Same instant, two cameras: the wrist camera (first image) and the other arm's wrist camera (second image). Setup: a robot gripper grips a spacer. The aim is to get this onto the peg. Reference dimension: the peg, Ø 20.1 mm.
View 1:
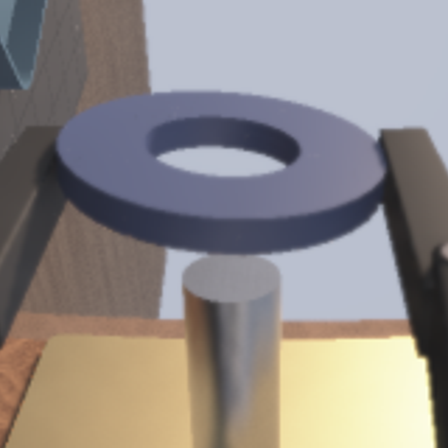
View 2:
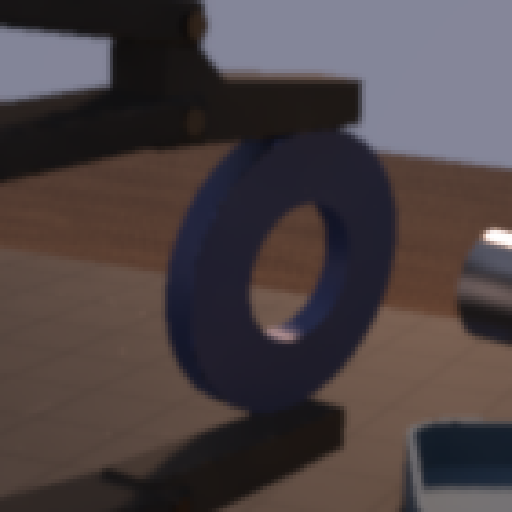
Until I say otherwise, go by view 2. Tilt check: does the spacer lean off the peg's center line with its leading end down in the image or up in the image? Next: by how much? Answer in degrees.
Down, 4 degrees
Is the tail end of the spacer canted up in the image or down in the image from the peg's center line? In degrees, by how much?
Up, 4 degrees
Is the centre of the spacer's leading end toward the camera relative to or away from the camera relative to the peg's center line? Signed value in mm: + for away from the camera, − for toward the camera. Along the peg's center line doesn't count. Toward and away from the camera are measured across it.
-16
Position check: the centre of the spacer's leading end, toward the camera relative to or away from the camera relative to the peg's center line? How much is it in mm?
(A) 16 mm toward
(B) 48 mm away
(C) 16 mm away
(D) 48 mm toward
A
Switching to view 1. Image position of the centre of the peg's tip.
[231, 276]
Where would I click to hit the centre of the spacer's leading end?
[220, 176]
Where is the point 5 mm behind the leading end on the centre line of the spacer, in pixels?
[222, 149]
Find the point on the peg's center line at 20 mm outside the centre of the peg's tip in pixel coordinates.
[229, 187]
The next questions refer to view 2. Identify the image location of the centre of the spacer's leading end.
[302, 271]
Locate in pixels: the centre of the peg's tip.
[488, 285]
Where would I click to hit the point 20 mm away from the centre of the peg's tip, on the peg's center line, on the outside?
[404, 265]
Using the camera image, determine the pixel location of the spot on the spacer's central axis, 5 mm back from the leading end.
[282, 264]
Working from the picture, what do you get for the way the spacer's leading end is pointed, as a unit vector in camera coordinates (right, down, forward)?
[0.86, 0.25, -0.45]
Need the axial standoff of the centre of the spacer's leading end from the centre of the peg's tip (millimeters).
30 mm
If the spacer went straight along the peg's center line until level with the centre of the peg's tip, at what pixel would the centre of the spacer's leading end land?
[432, 303]
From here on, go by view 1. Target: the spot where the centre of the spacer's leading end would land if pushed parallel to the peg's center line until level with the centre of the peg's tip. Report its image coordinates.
[224, 323]
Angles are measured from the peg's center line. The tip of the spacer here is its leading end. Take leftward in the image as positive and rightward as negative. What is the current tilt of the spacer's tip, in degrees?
5°
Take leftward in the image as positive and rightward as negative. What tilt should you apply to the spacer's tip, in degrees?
-5°
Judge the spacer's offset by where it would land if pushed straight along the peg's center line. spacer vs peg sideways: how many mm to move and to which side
2 mm, right
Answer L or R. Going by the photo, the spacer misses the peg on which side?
L
